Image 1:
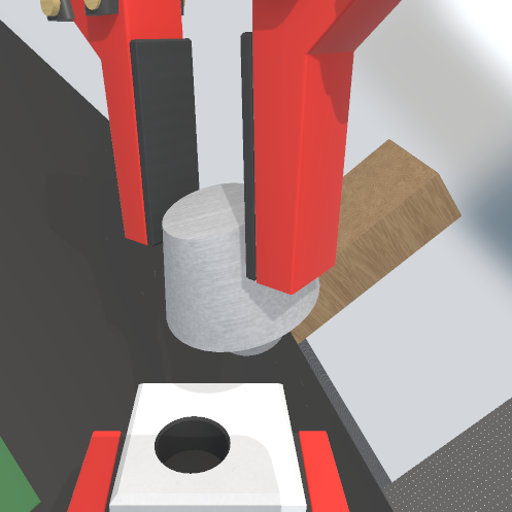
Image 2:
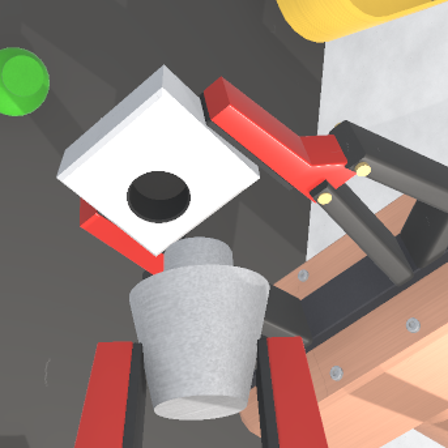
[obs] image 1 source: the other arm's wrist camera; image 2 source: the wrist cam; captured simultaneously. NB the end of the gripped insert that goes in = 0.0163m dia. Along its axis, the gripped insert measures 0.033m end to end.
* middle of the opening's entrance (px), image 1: (192, 442)
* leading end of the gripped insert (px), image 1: (251, 327)
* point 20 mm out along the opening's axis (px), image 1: (191, 373)
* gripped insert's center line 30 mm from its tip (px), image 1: (216, 222)
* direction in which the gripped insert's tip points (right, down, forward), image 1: [0.26, 0.81, 0.53]
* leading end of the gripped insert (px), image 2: (198, 252)
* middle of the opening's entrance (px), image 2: (158, 197)
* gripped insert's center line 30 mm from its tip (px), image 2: (200, 390)
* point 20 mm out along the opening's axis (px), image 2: (155, 244)
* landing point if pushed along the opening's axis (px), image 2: (196, 172)
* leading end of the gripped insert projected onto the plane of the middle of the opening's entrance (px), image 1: (249, 446)
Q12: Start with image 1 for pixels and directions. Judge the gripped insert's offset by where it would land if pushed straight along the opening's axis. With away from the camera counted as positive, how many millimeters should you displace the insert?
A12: 1.1 mm
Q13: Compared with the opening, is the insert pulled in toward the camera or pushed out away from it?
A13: Pulled in
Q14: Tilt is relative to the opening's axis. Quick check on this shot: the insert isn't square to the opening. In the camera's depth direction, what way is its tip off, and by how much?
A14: Away from the camera, 16.9°
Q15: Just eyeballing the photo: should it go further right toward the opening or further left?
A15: It should go further left.
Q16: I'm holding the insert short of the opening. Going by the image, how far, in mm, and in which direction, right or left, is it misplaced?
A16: 13.9 mm, right
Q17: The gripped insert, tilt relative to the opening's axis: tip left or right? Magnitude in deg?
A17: right, 15.2°
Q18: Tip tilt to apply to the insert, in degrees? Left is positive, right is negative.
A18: +15.2°
